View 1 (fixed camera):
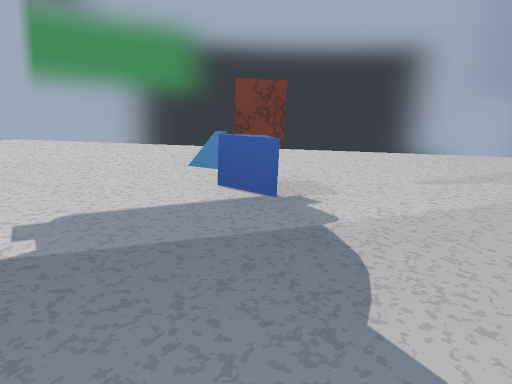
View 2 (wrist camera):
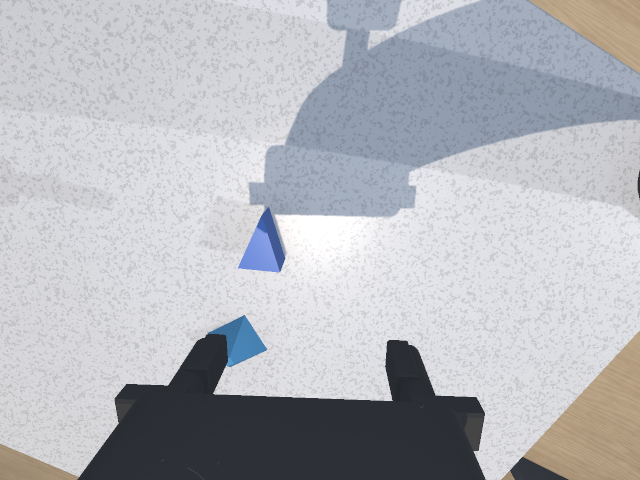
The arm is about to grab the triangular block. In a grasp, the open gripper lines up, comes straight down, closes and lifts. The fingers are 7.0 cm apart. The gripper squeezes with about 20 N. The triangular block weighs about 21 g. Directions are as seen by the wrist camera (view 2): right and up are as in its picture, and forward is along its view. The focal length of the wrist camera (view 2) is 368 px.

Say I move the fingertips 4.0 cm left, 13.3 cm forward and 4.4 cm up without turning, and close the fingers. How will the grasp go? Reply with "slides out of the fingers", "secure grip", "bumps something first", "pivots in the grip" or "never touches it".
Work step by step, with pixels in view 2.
Open fingertips: [218, 245] and [305, 247]
Their height above the table: 1.7 cm
Way in: clear.
The fingers overlap it by 1.5 cm from their tips.
Width at the pads: 2.6 cm
Once gripped, the pads press on it about 20° from head-on.
Weight: about 21 g
Center of mass: [263, 246], 0.1 cm horizontally from the middle of where it's gripped
The pads can hold that.
Answer: secure grip

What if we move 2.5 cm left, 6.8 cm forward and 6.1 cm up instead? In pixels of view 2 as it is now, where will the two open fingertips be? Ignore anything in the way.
[215, 220] and [326, 222]

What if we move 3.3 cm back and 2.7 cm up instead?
[204, 299] and [402, 305]
